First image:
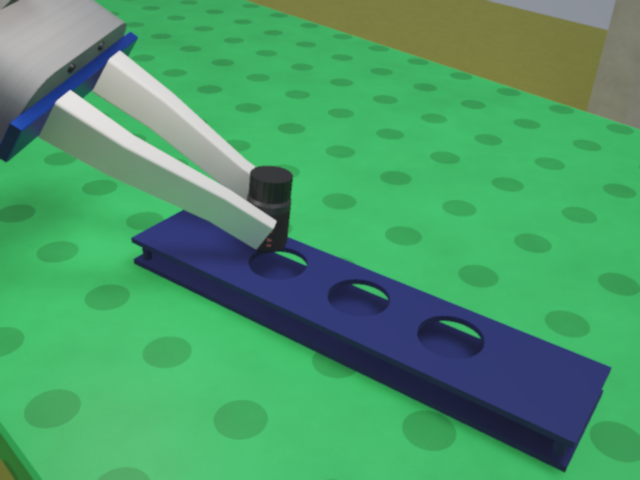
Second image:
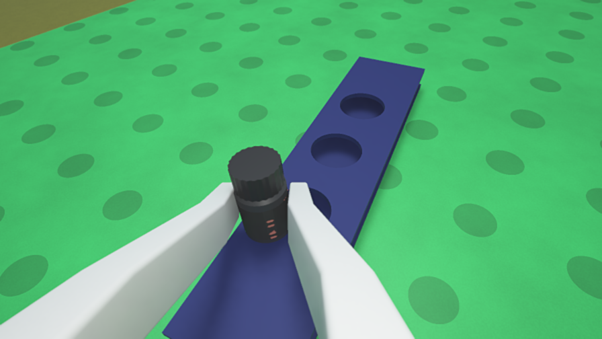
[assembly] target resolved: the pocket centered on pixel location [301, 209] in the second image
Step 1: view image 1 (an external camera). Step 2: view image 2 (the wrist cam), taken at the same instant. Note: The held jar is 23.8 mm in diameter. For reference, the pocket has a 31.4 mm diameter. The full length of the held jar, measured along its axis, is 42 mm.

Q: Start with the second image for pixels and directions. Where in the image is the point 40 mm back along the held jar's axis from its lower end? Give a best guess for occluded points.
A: (255, 165)
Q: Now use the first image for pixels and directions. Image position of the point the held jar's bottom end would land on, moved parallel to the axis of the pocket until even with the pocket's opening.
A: (265, 244)
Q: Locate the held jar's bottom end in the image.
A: (265, 243)
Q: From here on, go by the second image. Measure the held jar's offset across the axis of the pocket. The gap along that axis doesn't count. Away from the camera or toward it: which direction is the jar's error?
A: Toward the camera.
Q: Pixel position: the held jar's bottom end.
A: (269, 225)
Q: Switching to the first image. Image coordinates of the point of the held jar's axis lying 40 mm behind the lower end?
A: (271, 176)
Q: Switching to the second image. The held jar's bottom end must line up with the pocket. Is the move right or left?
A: right
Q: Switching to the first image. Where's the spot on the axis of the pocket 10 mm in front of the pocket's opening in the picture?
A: (278, 246)
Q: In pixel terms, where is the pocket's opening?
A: (278, 262)
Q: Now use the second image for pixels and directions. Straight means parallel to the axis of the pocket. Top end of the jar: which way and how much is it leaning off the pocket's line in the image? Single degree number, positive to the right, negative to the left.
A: -3°
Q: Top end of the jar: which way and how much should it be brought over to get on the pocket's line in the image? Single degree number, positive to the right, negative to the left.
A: 3°
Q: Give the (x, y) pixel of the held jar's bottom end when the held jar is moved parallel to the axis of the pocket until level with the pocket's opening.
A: (269, 227)
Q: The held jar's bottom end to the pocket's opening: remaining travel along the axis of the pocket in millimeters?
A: 1 mm
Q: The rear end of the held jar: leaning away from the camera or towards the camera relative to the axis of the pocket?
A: away
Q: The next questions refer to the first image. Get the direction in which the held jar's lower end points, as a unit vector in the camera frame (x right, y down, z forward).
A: [-0.12, 0.87, 0.48]
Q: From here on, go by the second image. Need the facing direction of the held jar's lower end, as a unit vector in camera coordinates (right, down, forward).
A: [0.09, 0.74, 0.66]
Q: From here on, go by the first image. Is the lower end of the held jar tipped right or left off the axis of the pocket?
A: left
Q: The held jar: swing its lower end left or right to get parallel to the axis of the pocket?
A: right
